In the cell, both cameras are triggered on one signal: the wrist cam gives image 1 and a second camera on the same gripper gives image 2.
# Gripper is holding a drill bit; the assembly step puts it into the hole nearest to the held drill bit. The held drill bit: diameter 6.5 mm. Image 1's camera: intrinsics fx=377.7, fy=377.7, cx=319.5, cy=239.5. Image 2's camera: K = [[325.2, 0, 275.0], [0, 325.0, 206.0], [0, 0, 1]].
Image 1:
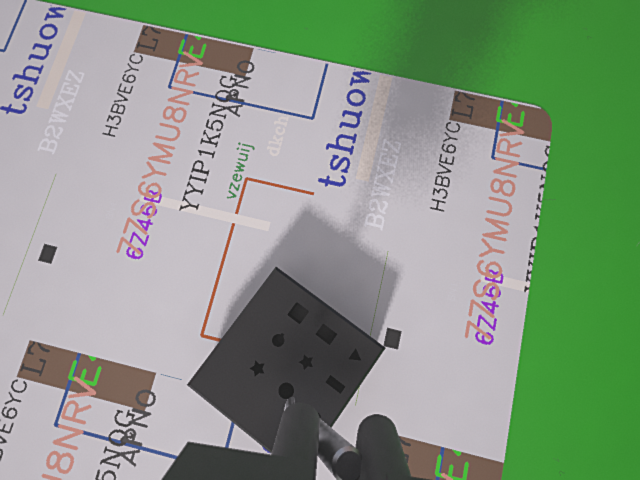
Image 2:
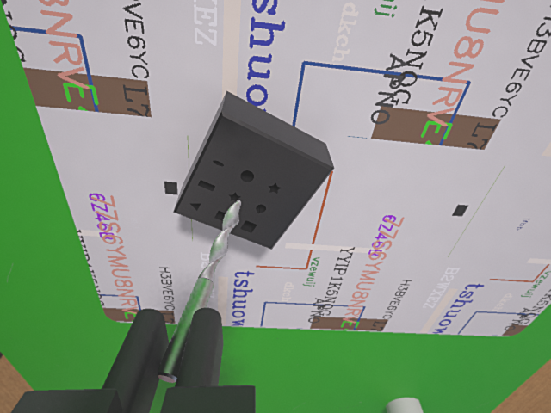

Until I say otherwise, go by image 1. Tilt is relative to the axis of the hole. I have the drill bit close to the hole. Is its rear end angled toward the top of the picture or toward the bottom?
Top
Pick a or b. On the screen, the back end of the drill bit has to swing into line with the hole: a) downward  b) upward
a
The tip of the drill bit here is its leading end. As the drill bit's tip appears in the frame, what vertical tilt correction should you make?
Tip tilted up
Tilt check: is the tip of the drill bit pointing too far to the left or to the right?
left
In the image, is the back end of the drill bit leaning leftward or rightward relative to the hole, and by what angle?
Rightward, 14°
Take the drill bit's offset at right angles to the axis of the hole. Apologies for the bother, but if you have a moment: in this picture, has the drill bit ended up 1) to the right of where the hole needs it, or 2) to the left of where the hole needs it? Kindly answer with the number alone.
1
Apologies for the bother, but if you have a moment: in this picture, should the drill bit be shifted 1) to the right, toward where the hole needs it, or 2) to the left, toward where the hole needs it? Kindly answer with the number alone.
2
